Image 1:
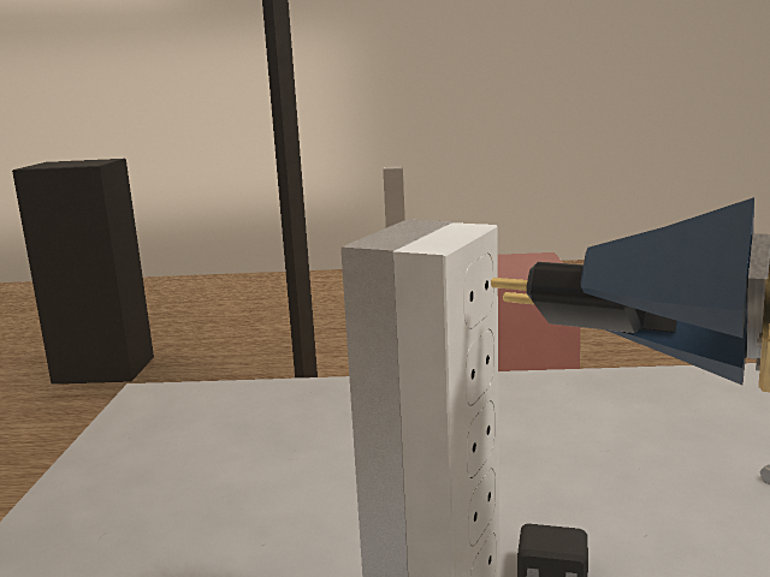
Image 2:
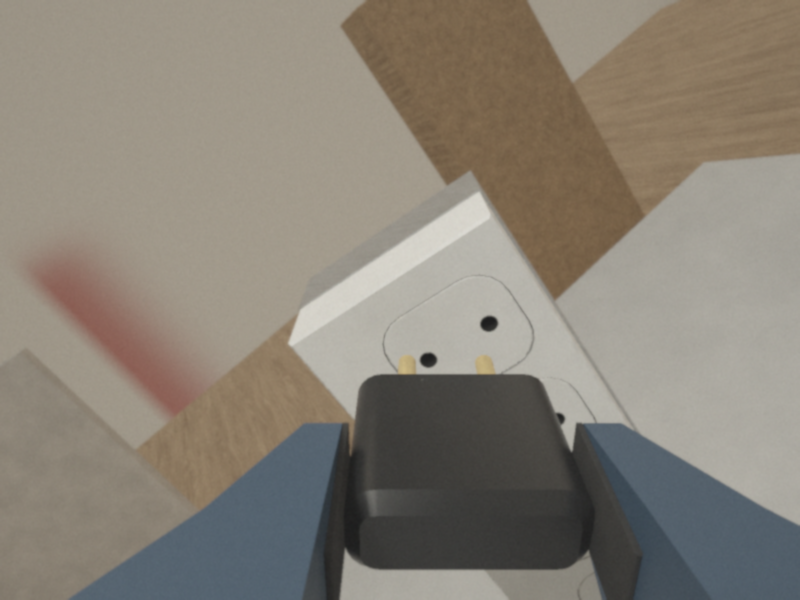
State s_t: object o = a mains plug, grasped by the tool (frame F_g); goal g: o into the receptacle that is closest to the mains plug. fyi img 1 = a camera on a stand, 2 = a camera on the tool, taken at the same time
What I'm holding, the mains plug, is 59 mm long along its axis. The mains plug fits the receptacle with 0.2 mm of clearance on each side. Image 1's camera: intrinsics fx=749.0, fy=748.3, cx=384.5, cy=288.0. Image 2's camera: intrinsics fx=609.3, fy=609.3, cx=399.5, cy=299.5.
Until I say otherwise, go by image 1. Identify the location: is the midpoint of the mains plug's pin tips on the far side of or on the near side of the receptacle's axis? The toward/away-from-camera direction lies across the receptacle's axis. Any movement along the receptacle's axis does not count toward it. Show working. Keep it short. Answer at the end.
Image 1: tip at (498, 289), receptacle at (479, 290)
Image 2: tip at (445, 361), receptacle at (458, 342)
Let g be the gap along the axis, d the offset away from image 1's camera, and s the offset downward in image 1
s ≈ -1.1 mm
In image 1 it looks 8.1 mm out along the axis: 0.94 g + 0.34 d = 8.1
In image 2 it looks -4.1 mm across the axis (right is positive): 0.99 d + 0.1 s = -4.1
Solving: g = 10.1 mm, d = -4.0 mm
Answer: near side

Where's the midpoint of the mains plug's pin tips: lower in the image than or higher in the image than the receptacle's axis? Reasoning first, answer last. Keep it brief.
Tip at (498, 289), receptacle at (479, 290)
Gap along the axis ≈ 10.1 mm
Pushed straight in, it lands at (476, 287)
Its miss has a component of 2.6 px toward the top of the picture
Scale that way ≈ 2.25 px/mm
Offset = 2.6 / 2.25 = 1.2 mm
Answer: higher

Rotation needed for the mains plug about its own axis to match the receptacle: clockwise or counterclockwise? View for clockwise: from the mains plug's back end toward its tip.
counterclockwise
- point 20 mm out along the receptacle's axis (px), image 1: (522, 294)
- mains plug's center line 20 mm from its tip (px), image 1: (543, 293)
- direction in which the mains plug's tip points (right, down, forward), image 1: [-0.89, -0.08, 0.46]
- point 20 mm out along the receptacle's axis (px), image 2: (465, 381)
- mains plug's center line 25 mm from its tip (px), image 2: (453, 419)
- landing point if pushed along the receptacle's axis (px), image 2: (442, 342)
